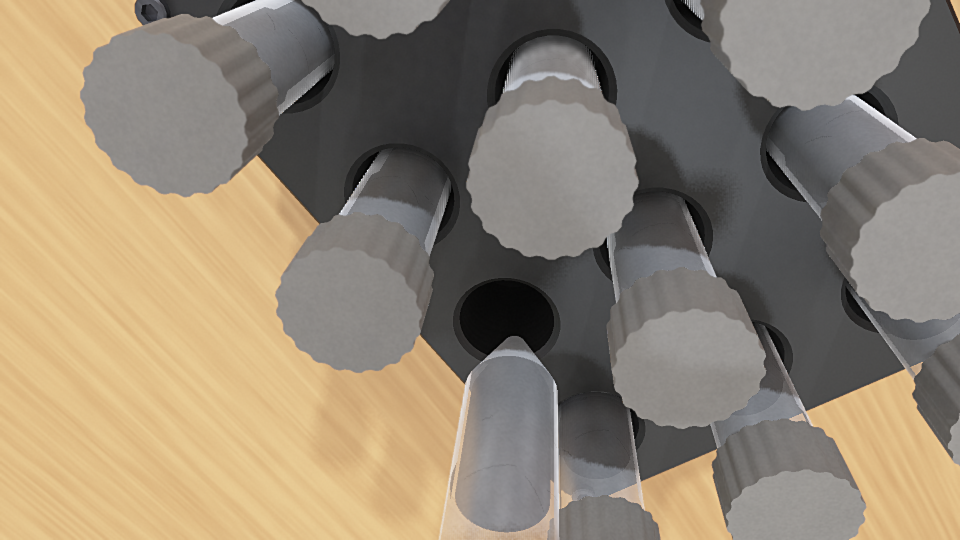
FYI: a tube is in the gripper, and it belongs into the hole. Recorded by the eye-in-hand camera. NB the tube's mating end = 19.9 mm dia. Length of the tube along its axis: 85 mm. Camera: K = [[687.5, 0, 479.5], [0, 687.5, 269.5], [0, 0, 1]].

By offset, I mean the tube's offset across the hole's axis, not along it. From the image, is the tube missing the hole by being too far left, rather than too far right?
No
